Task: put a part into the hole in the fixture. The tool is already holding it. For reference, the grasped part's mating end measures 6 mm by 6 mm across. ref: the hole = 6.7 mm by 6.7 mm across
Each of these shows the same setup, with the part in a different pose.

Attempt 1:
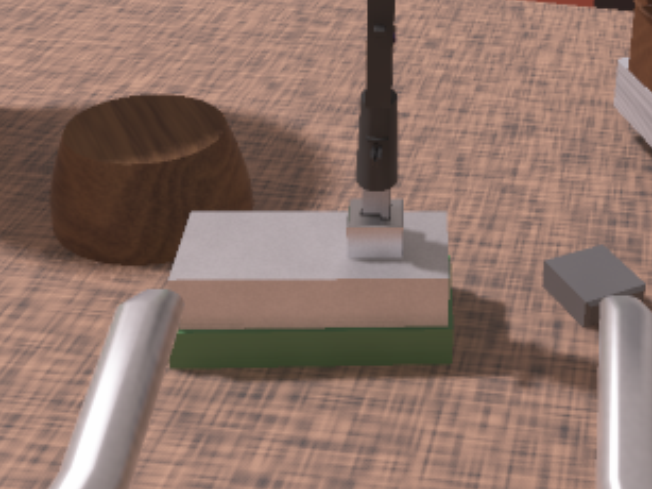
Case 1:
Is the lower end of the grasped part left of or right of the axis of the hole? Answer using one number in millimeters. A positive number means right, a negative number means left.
0.1

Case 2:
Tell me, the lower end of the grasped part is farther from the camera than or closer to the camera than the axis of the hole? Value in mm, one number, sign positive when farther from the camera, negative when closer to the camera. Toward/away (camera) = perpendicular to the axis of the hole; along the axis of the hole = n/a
-0.2
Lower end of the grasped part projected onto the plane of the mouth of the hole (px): [376, 212]

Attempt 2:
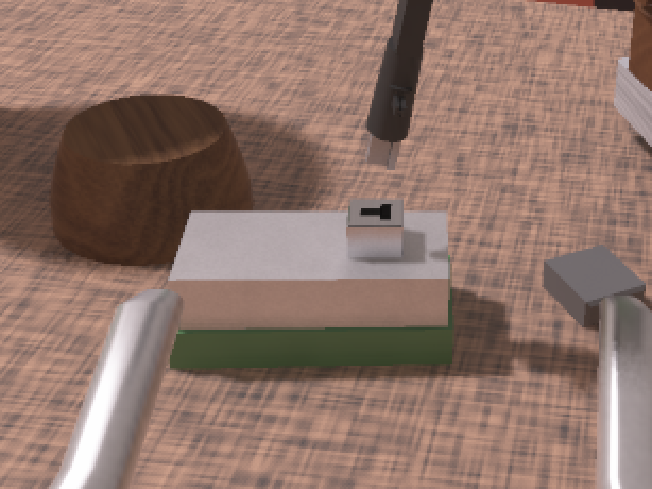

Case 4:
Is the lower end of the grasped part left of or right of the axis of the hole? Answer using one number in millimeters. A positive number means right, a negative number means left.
0.9

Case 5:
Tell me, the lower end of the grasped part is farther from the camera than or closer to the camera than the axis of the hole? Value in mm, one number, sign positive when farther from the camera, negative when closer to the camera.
0.9
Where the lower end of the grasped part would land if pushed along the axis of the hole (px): [379, 209]

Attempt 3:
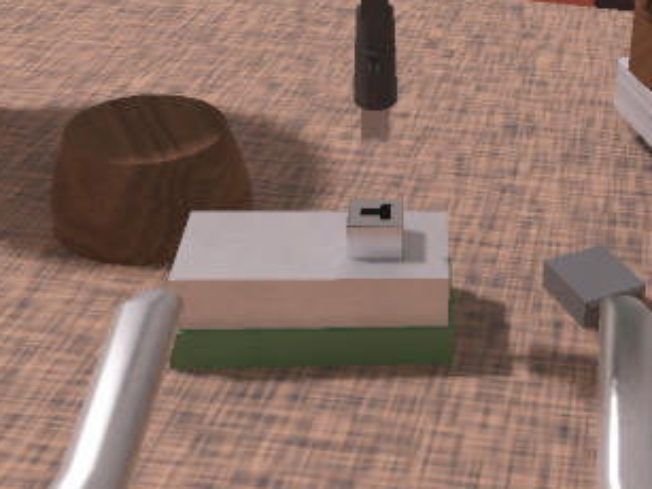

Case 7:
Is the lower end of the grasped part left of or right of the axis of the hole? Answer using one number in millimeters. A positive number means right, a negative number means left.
0.0

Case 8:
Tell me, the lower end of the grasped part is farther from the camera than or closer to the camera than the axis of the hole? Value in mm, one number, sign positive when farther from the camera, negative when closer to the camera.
0.0
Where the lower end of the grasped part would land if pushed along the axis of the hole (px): [375, 211]

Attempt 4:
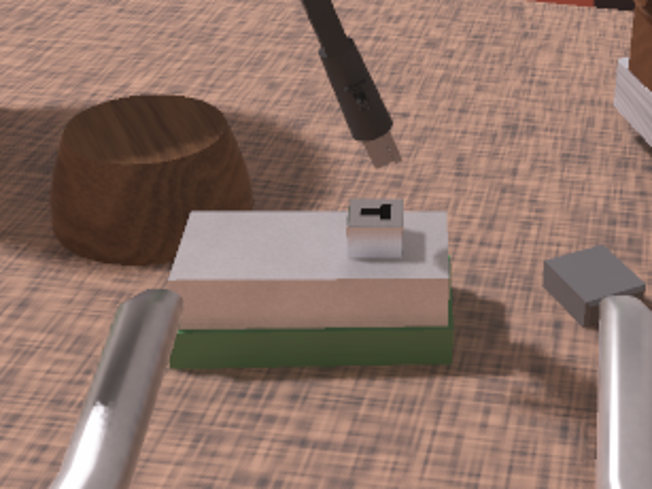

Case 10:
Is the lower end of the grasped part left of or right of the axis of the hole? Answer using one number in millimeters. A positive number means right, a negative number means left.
2.5
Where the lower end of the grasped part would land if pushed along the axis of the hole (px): [386, 211]

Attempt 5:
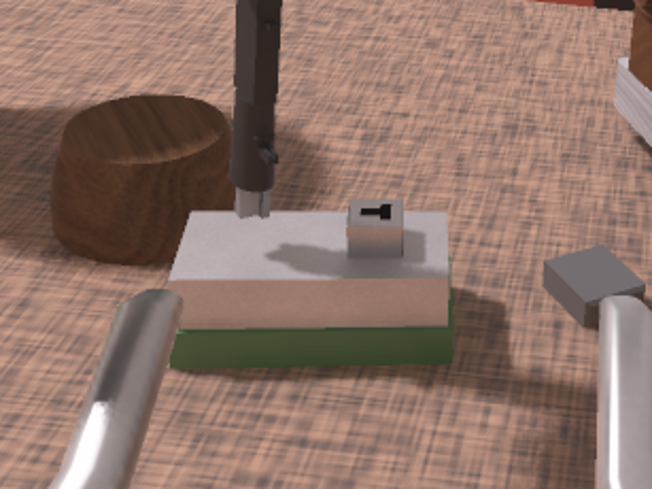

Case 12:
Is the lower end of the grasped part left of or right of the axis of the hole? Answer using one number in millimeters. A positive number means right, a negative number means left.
-26.8
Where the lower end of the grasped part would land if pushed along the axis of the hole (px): [250, 215]

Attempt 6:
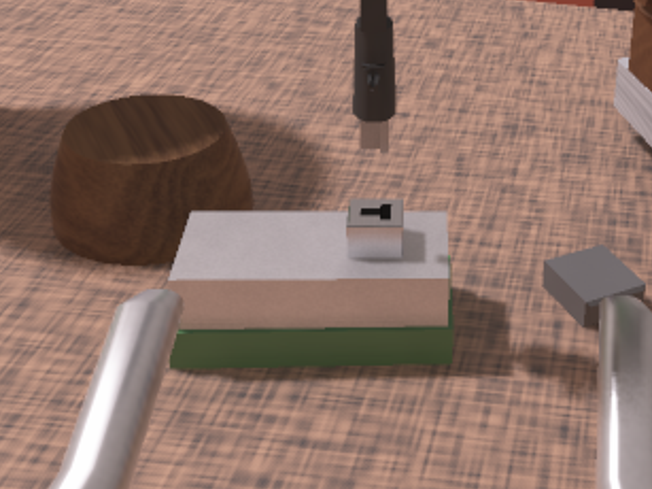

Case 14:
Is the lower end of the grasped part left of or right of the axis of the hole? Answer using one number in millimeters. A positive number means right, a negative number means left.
-0.2

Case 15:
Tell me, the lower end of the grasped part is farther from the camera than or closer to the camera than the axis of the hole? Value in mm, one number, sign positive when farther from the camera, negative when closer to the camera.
0.0
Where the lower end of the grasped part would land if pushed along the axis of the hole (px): [375, 211]

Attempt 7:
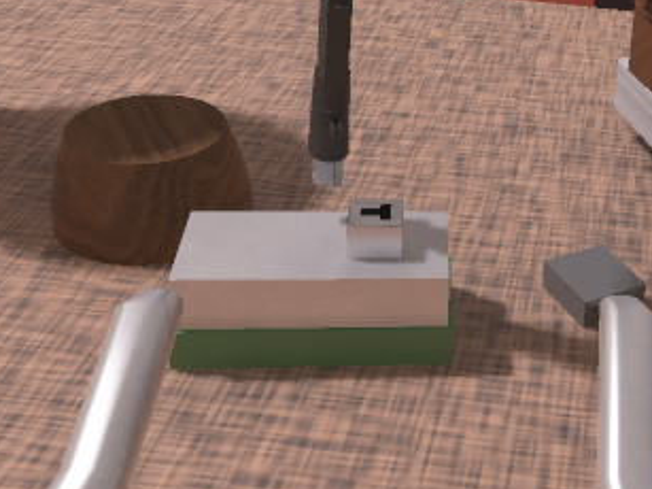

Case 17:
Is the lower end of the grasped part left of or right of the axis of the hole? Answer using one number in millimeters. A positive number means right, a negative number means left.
-10.8

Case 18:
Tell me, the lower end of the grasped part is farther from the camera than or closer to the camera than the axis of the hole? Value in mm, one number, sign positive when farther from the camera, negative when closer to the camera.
13.0
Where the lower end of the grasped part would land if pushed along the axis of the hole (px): [326, 183]

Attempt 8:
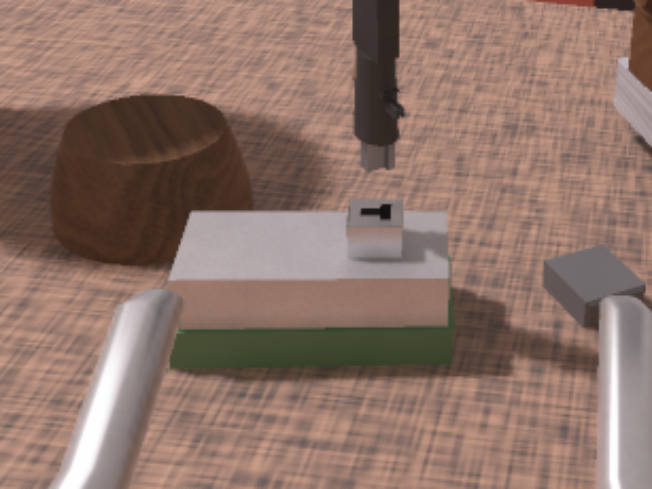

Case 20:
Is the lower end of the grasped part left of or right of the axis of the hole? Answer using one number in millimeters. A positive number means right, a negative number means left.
0.2

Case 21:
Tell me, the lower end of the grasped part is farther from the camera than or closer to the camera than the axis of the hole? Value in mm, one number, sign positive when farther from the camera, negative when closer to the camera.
5.5
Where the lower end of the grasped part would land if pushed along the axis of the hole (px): [376, 199]
